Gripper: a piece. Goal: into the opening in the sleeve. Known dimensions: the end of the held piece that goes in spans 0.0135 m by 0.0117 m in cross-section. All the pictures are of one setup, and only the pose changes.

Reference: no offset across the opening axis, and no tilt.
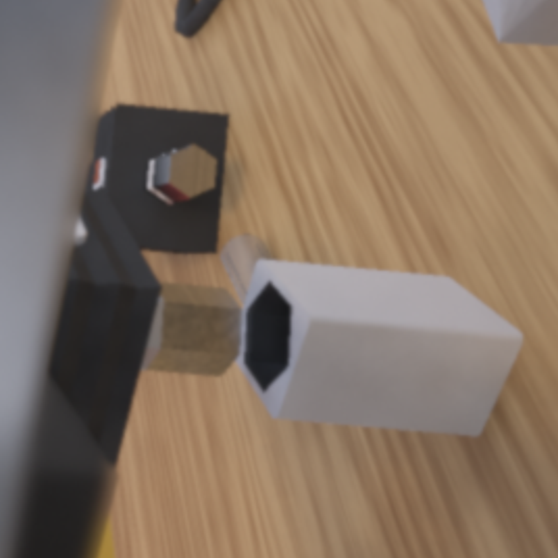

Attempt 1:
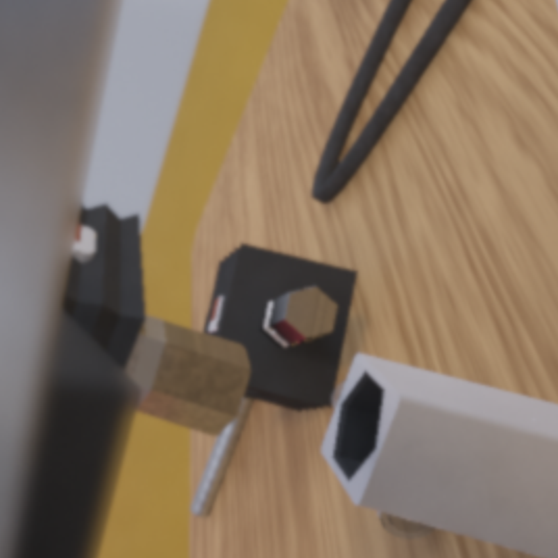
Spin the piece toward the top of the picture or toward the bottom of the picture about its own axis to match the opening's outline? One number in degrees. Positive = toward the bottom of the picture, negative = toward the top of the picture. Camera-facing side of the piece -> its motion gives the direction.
-10.9
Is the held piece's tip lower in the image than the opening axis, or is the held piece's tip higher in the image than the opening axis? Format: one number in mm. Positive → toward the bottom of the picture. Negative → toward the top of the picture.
0.1
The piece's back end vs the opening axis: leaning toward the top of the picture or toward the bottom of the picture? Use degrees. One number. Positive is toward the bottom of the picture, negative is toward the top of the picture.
-2.6
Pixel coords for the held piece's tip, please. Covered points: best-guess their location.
(232, 391)
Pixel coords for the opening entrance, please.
(357, 425)

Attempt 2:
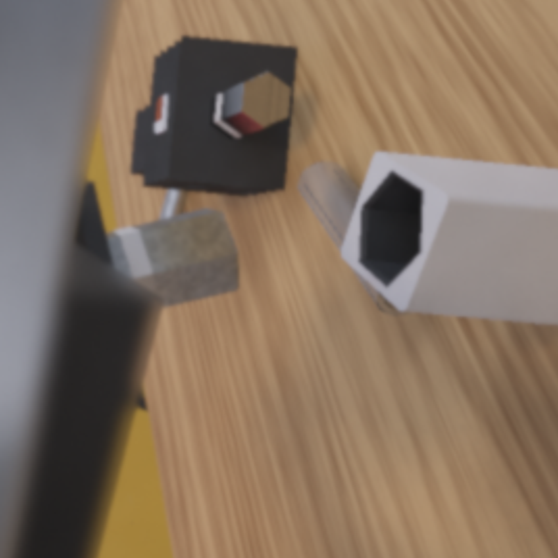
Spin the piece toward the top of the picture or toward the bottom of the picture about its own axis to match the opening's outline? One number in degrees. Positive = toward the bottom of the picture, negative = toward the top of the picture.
18.3
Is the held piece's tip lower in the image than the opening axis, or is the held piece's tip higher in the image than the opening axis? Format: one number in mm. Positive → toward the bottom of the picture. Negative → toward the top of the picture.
5.0
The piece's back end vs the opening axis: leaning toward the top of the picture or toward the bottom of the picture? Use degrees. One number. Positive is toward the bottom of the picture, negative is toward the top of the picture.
19.7
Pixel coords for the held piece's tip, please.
(225, 247)
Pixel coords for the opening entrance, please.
(389, 228)
